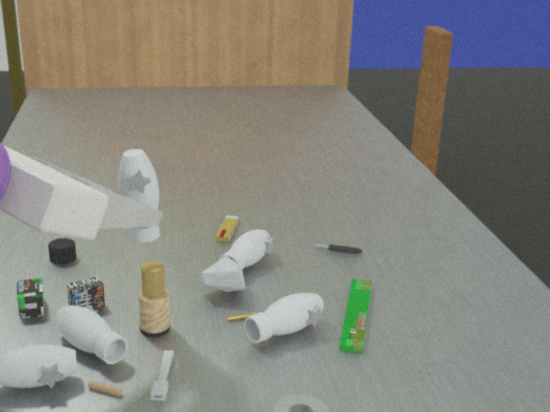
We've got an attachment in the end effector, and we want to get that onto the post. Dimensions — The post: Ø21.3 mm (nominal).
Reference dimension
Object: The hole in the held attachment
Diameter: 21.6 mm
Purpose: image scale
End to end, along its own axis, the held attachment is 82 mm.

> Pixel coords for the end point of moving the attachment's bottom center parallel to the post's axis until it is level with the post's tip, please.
(147, 262)

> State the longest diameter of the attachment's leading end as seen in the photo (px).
28

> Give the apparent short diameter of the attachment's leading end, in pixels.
13

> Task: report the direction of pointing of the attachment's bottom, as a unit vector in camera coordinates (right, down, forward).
[0.05, 0.90, 0.44]

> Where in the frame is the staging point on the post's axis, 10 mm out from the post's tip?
(152, 255)

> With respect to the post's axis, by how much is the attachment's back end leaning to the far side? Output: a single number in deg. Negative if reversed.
-2

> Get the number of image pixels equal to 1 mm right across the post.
1.1

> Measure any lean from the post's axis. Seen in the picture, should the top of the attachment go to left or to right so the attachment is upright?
right

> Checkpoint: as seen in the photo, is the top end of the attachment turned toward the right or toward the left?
left

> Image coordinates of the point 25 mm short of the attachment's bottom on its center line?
(142, 211)

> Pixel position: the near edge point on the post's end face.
(152, 269)

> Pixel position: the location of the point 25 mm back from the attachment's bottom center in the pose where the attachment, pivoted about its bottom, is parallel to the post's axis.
(144, 211)

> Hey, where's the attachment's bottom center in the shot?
(145, 236)

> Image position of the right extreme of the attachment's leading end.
(159, 234)

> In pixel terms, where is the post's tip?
(152, 265)

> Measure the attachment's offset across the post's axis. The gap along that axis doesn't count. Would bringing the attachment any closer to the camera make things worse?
No

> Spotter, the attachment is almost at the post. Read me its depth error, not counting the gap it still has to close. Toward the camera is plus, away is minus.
-6.2 mm

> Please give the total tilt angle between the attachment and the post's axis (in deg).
5
